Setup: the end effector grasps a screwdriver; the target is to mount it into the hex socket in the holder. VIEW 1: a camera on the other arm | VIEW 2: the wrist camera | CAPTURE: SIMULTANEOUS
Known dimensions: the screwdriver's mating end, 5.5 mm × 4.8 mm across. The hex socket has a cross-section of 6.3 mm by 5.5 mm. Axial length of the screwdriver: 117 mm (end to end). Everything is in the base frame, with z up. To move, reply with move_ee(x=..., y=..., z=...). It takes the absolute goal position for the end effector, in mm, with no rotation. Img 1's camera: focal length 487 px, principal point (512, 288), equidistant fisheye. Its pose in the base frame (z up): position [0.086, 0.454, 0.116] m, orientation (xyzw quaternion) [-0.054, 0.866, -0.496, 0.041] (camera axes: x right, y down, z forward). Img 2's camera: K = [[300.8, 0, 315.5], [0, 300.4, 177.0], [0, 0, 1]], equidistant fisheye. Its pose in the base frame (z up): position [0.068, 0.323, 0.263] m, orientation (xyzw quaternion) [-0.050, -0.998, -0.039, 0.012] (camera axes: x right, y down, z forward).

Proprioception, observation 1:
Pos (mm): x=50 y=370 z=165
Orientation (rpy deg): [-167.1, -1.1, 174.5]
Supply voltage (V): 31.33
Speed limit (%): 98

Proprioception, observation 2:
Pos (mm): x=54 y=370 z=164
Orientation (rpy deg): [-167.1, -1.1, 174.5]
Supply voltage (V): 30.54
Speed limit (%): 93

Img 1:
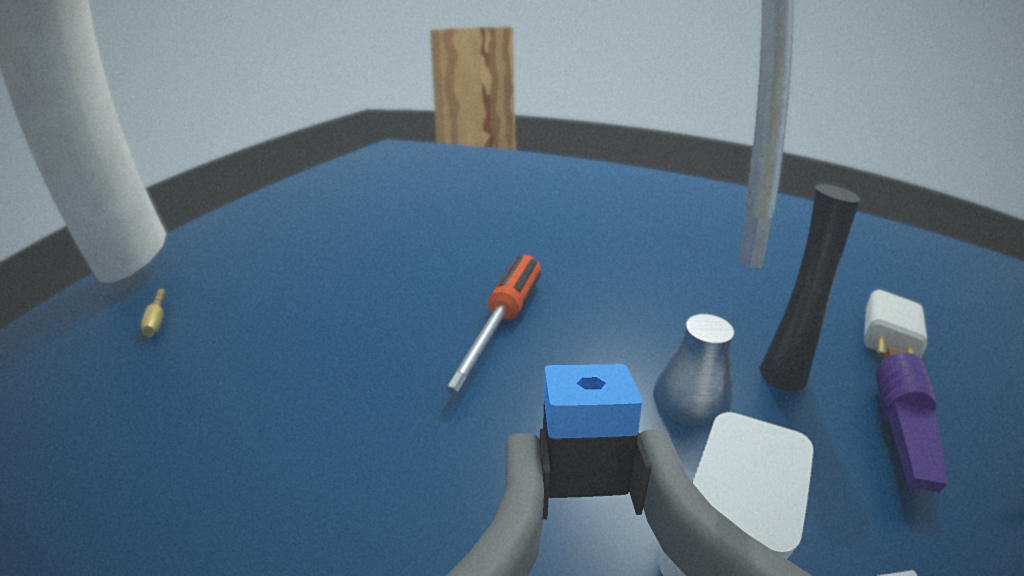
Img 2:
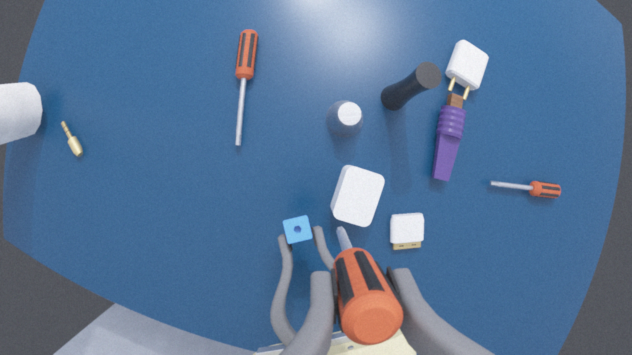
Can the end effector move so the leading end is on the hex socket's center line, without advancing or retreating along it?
move_ee(x=83, y=367, z=163)
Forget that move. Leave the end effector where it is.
move_ee(x=54, y=370, z=164)
